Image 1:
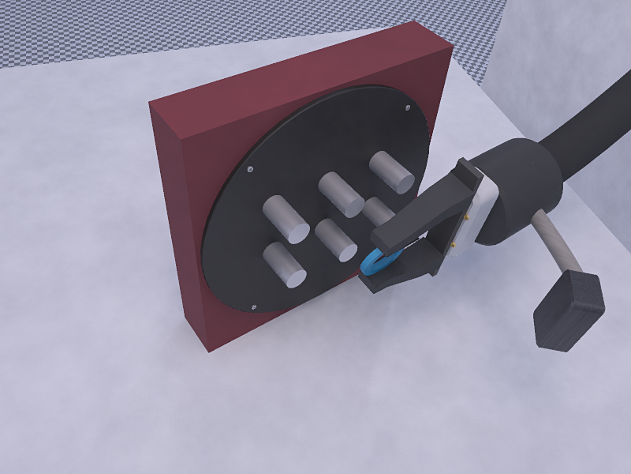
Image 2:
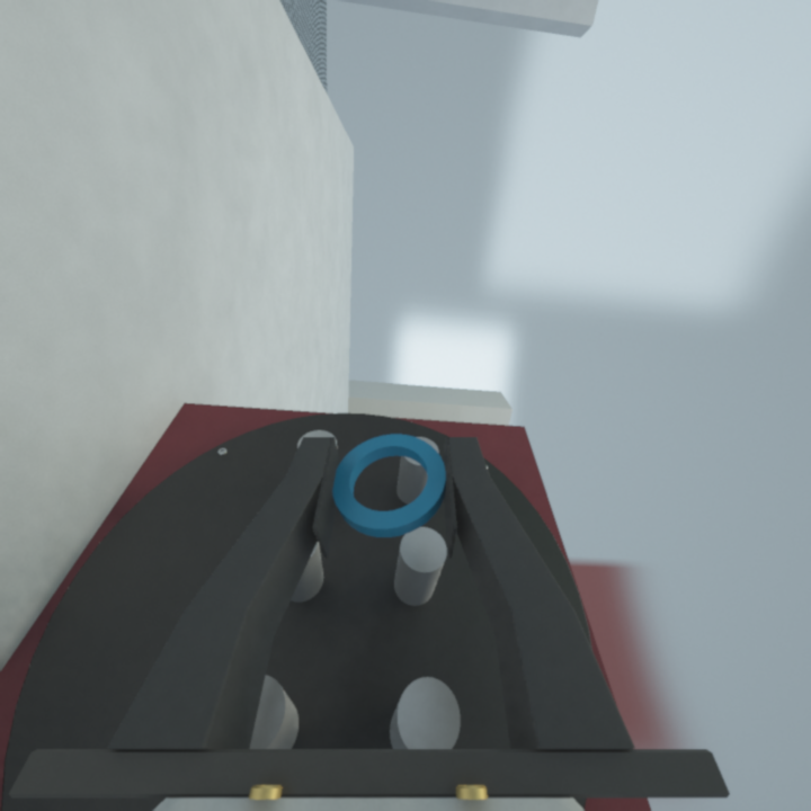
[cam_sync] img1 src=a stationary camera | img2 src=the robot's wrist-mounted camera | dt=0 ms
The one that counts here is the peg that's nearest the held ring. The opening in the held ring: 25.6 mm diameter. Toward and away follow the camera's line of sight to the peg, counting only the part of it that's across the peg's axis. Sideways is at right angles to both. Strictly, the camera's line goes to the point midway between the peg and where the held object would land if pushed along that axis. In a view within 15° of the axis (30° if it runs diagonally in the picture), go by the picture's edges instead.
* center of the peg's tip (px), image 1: (355, 207)
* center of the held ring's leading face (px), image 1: (380, 254)
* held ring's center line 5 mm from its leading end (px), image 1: (384, 259)
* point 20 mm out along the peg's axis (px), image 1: (371, 223)
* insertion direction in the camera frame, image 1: [-0.58, -0.61, 0.54]
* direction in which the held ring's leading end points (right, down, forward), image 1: [-0.55, -0.75, 0.37]
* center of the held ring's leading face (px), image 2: (391, 485)
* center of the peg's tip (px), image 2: (423, 548)
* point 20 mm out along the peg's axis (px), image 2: (430, 523)
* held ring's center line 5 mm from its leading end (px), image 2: (388, 476)
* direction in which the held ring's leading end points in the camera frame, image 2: [0.12, 0.73, 0.68]
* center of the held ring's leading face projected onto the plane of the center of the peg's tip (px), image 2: (385, 539)
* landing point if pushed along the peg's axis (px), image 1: (349, 223)
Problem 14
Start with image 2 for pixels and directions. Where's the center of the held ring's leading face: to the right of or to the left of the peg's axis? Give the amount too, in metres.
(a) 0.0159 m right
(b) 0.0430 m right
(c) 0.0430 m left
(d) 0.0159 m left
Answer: d
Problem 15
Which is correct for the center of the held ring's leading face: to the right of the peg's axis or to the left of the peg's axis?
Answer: left
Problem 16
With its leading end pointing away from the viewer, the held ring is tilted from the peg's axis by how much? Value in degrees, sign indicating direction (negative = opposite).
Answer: 2.3
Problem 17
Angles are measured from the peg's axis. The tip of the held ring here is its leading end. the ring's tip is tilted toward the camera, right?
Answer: no
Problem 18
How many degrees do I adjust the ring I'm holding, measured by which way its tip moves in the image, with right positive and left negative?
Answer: -12.6°
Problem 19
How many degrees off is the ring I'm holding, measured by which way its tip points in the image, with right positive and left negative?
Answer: 12.6°
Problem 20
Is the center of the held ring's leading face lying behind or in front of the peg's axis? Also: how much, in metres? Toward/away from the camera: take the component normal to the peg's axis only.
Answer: 0.0005 m behind
